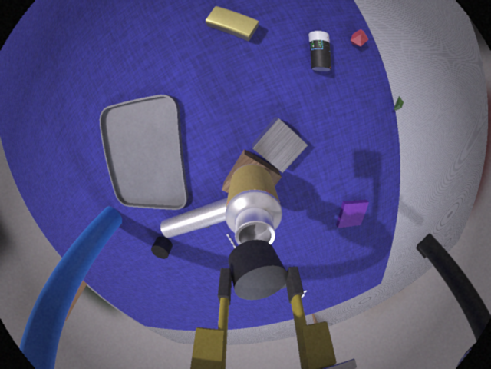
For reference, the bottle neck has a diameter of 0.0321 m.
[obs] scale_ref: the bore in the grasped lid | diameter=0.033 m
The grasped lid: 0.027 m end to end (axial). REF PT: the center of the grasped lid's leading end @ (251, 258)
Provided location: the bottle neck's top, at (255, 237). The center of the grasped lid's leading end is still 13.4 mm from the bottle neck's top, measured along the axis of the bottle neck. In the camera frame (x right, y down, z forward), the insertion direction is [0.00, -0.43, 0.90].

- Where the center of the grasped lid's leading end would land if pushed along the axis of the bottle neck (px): (251, 245)
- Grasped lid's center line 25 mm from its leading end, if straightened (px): (252, 285)
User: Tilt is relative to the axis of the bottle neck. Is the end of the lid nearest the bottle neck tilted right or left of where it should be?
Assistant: left
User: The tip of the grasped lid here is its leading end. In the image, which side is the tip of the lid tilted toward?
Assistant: Left
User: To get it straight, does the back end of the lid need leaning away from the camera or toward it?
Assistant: Away from the camera
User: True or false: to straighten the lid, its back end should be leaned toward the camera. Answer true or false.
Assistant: false
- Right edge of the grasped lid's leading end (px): (274, 252)
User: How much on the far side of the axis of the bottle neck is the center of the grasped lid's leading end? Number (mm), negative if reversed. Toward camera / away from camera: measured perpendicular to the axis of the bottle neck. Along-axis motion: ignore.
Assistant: 9
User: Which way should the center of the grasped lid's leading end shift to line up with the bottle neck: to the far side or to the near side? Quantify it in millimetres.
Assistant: Near side, 9 mm
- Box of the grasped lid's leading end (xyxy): [228, 239, 274, 273]
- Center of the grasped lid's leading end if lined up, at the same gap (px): (255, 249)
